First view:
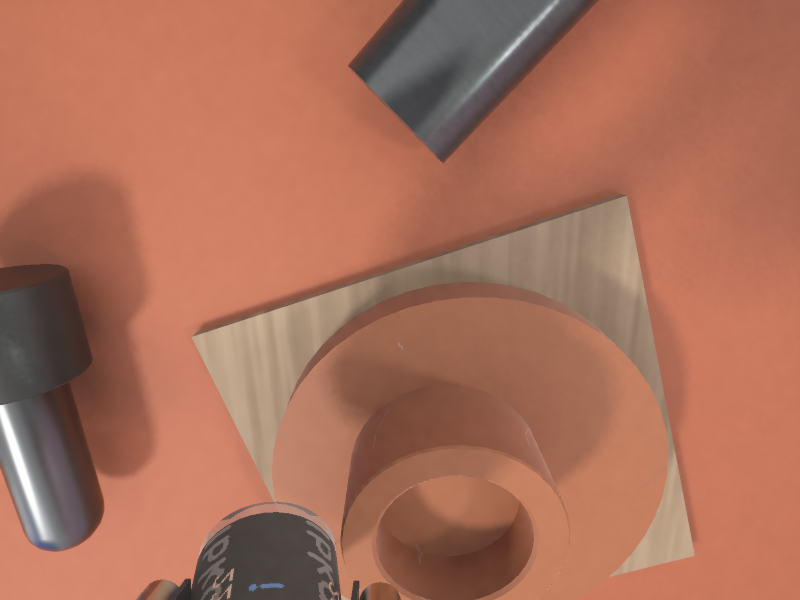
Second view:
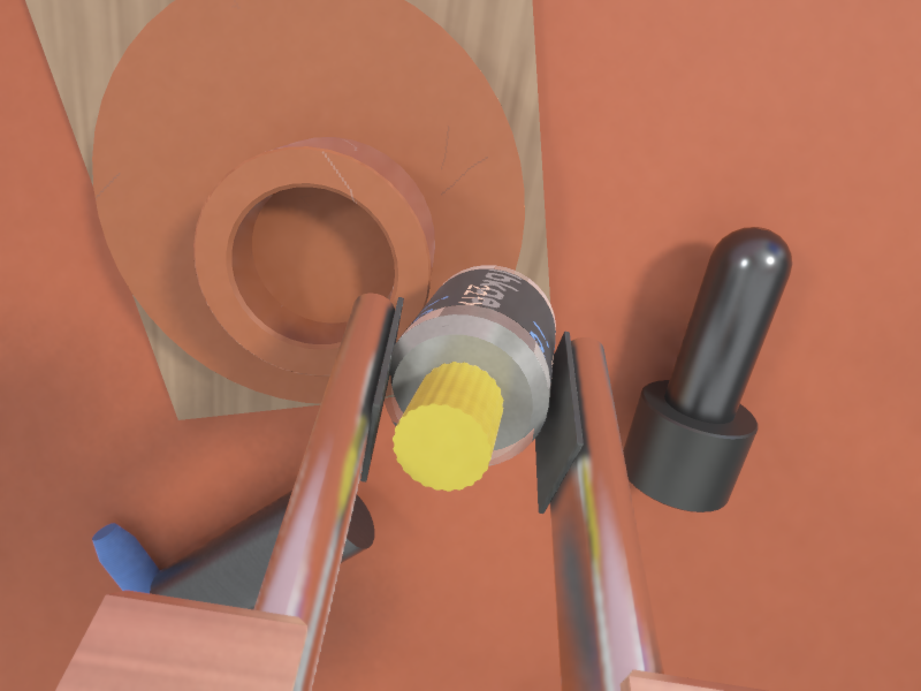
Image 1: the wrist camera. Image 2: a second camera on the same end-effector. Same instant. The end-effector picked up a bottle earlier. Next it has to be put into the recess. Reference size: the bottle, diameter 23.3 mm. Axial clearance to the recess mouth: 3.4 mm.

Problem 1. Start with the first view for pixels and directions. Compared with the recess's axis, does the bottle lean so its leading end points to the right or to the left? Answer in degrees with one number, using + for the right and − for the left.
-11

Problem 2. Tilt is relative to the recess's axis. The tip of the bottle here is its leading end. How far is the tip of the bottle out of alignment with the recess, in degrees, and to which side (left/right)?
11 degrees, left

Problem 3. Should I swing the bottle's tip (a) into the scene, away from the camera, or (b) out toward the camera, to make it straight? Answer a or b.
b

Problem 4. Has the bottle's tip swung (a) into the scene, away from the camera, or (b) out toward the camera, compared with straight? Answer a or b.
a

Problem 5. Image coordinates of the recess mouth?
(455, 545)

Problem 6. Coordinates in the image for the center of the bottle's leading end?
(269, 548)

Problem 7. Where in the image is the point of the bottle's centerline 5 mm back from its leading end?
(268, 571)

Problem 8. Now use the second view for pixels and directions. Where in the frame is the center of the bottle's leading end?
(491, 325)

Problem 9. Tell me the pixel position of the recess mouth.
(312, 271)

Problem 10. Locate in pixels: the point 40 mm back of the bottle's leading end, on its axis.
(446, 436)

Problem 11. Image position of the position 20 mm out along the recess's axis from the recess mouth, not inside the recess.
(282, 309)

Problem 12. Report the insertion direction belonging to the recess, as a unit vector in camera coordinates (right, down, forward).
[0.00, -0.40, 0.91]

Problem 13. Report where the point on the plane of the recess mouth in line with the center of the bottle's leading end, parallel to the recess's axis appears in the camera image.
(490, 318)

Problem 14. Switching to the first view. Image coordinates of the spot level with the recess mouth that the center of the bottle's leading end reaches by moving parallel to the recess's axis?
(273, 534)

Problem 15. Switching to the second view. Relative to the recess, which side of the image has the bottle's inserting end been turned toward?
Right

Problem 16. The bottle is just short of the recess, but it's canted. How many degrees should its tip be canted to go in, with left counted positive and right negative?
+11°
